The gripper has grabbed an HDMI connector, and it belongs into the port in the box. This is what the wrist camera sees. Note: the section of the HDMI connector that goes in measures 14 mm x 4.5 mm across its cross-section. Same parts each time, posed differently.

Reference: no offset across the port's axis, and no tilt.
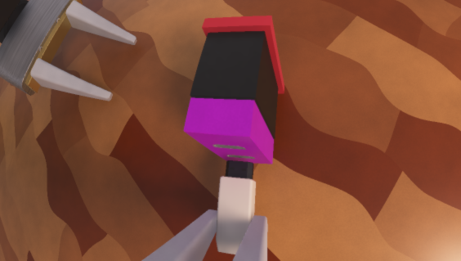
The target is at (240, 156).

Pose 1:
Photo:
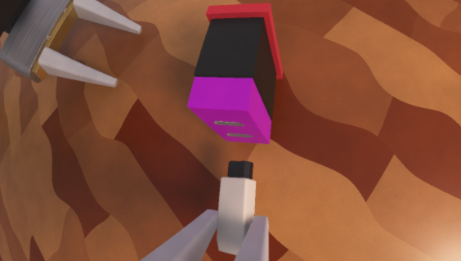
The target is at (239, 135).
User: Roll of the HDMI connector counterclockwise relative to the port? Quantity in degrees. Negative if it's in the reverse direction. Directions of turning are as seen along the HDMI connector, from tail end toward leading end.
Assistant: 21
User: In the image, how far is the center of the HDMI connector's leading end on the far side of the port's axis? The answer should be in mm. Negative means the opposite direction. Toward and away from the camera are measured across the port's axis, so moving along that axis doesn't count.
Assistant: -4.8
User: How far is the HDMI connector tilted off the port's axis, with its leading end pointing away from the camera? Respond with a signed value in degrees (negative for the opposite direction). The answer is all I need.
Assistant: 1
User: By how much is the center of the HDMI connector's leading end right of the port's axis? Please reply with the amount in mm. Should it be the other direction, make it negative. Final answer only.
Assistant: 1.9
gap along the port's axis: 15.3 mm

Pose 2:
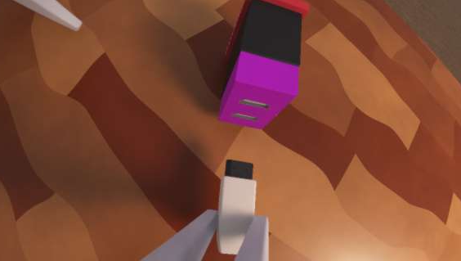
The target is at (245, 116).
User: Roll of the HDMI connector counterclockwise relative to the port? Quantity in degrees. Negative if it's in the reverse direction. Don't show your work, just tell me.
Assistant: 0
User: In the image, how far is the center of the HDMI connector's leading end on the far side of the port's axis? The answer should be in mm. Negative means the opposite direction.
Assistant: 0.1
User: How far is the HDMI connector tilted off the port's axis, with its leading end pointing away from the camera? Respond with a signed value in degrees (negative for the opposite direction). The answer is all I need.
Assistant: 0
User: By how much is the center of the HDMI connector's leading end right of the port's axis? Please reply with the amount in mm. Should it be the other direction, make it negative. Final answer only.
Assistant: 0.0
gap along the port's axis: 25.0 mm

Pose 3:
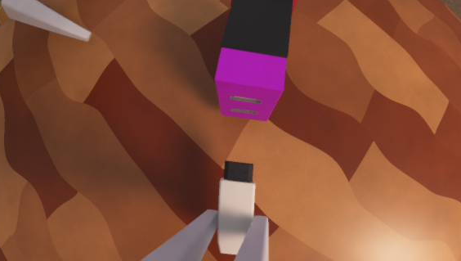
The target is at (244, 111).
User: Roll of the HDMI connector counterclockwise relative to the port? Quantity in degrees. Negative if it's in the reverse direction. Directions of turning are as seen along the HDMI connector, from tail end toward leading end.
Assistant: 2
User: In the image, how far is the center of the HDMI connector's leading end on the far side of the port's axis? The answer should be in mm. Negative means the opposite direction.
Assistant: -5.9
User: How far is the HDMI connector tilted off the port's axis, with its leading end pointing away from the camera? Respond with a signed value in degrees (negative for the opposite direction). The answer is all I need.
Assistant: -8
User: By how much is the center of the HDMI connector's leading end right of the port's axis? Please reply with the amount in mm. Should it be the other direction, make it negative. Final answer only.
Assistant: 0.3
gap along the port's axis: 27.9 mm

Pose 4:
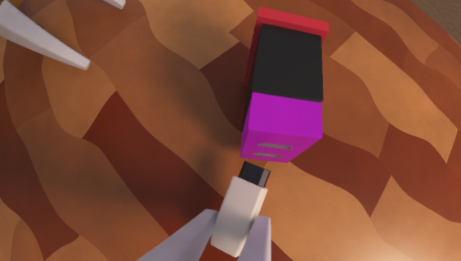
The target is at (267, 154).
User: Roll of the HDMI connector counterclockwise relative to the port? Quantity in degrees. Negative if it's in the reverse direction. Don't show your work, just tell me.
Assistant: 25
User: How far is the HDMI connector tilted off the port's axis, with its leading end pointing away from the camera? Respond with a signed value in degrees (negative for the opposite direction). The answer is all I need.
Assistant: -9
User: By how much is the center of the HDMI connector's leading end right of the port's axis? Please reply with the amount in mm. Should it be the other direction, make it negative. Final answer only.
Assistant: -5.0
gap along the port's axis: 6.0 mm

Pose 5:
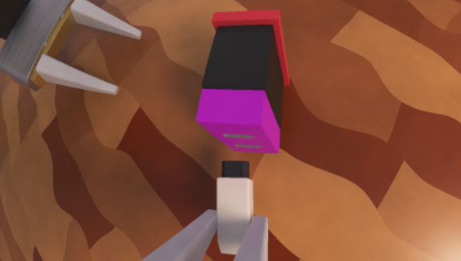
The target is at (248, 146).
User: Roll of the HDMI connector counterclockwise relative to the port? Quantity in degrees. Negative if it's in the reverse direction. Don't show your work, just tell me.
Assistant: 0
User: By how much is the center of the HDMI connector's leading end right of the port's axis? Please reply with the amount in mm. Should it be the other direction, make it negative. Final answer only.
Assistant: -6.2
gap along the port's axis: 9.4 mm

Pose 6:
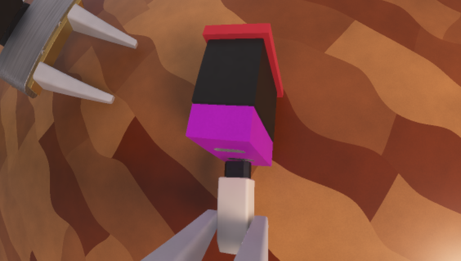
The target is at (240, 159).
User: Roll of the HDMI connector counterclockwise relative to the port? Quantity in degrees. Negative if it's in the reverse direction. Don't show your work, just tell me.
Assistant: 11
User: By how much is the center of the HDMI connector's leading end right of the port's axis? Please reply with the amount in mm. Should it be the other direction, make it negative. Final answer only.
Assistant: -1.4
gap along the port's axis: 2.1 mm

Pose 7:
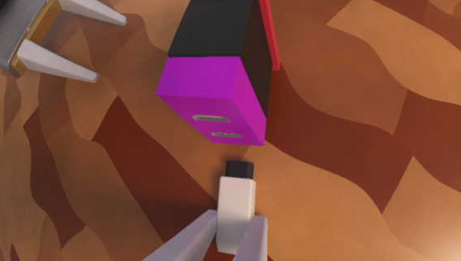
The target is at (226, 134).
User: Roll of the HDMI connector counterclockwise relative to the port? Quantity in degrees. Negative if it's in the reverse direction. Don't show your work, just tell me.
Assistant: 0
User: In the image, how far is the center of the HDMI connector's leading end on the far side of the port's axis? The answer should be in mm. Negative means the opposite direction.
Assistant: 20.2
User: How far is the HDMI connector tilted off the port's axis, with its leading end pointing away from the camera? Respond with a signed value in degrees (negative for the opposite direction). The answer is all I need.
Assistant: 0
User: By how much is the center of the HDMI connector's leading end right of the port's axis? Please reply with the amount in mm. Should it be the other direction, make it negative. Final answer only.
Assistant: 8.0
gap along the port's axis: 7.7 mm
